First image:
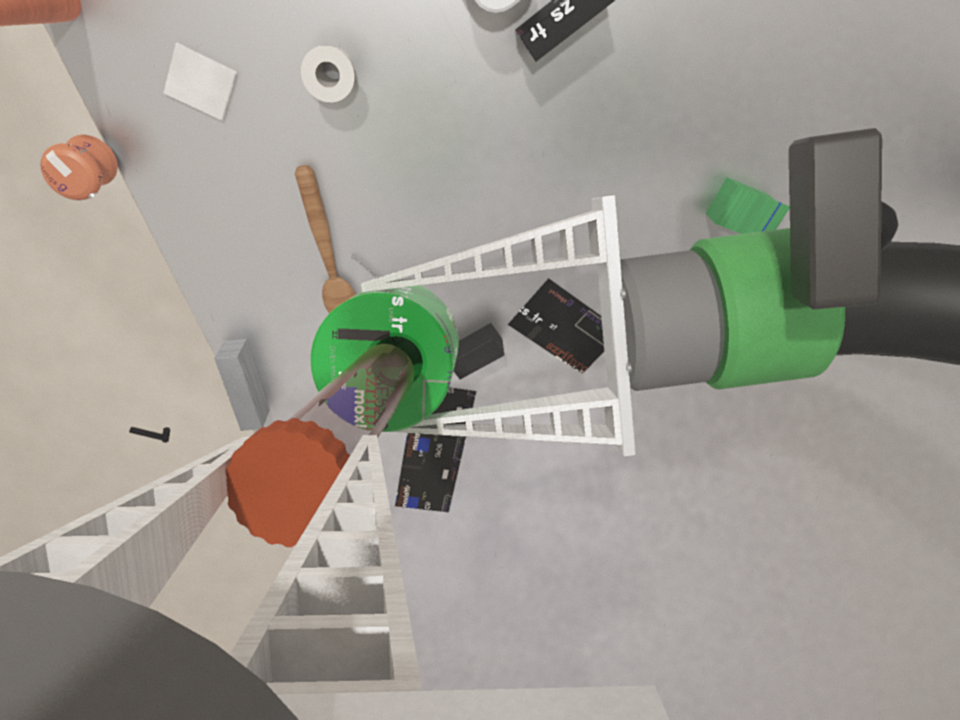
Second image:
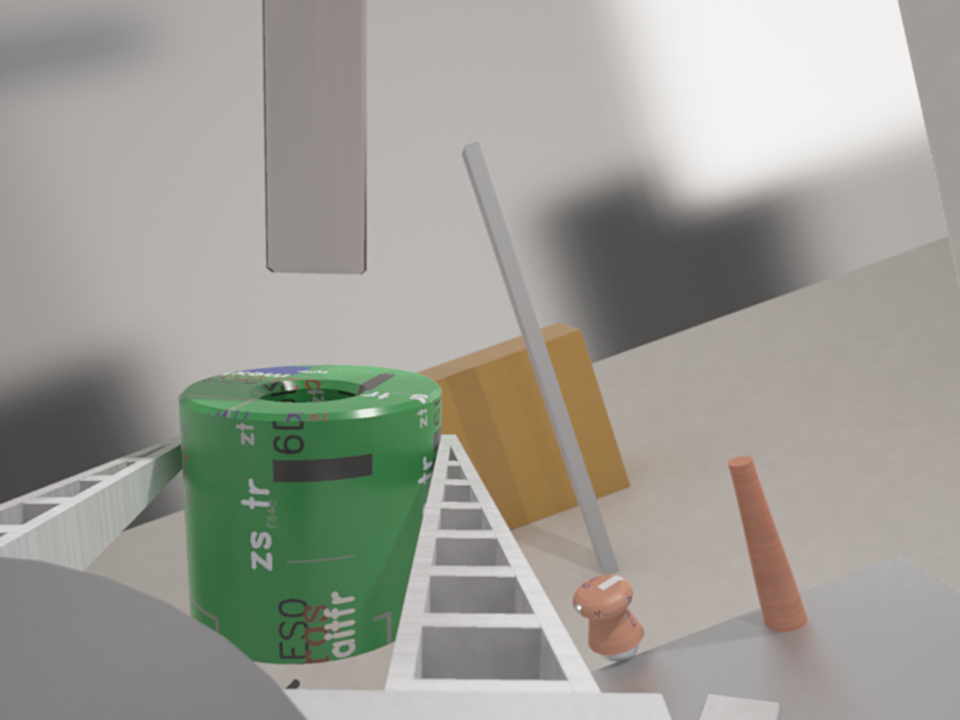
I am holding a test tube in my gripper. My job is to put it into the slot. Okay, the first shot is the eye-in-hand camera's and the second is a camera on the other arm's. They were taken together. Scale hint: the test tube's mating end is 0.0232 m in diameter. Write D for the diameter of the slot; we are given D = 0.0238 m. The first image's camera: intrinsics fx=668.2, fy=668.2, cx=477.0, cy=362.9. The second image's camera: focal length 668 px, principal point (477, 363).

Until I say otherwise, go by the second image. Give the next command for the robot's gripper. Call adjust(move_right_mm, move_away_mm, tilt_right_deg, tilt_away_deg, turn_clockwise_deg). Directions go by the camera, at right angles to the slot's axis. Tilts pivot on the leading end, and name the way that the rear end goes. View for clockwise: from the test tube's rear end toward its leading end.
adjust(-2.5, 0.9, -1, -2, 0)
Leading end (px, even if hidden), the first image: (385, 371)
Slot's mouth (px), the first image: (395, 363)
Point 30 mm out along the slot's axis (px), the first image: (385, 379)
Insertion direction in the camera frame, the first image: [0.02, -0.22, 0.98]
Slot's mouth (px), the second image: (308, 390)
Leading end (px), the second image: (317, 273)
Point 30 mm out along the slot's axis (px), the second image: (306, 265)
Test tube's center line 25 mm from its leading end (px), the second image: (316, 164)
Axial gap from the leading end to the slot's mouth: 28.3 mm
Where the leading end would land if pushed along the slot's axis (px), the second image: (319, 390)
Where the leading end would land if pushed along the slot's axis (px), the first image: (395, 357)
